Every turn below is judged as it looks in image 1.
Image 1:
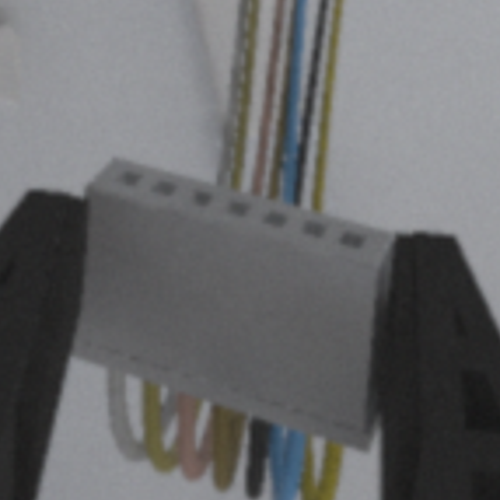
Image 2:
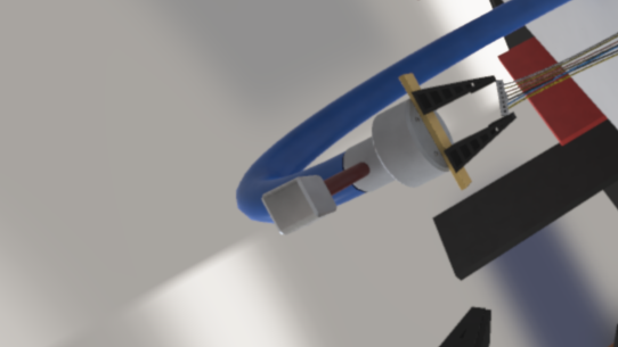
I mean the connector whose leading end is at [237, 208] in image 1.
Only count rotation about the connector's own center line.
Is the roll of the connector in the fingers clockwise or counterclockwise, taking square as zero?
clockwise
